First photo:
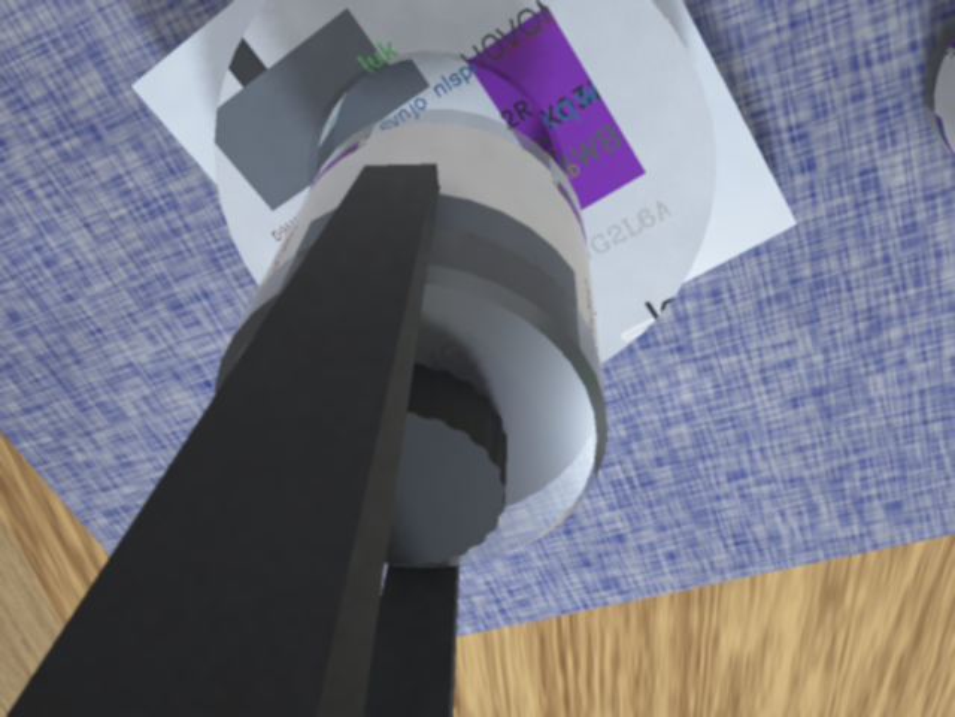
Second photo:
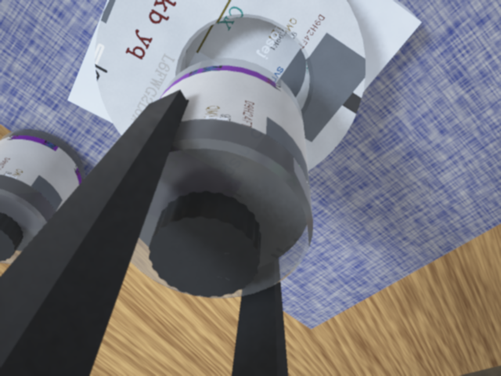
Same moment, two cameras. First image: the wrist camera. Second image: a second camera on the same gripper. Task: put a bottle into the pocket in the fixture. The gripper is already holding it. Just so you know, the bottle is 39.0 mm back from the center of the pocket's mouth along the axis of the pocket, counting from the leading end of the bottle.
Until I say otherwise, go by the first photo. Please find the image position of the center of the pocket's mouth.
x=436, y=185
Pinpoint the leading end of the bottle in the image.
x=444, y=244
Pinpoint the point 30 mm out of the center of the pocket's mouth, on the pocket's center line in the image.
x=422, y=231
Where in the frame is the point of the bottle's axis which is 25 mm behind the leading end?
x=434, y=299
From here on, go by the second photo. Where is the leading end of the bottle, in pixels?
x=229, y=128
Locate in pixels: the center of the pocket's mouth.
x=244, y=85
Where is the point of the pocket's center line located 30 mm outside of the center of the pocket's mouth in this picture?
x=242, y=112
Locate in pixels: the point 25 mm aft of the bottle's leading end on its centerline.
x=223, y=158
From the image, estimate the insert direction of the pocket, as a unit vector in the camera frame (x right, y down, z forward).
[0.02, -0.60, 0.80]
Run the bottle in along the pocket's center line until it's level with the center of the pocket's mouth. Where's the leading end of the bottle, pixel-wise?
x=234, y=92
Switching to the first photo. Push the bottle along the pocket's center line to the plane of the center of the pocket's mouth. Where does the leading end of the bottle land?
x=459, y=182
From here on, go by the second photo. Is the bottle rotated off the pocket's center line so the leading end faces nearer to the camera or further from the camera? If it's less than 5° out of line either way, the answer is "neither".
neither
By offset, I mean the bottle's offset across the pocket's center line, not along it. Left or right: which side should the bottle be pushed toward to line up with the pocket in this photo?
right
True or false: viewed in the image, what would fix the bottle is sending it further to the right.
True
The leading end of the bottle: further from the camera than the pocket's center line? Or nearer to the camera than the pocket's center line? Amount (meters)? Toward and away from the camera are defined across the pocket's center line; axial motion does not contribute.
0.0041 m further
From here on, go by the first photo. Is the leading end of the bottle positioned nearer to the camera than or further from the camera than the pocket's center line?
Nearer
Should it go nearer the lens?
No
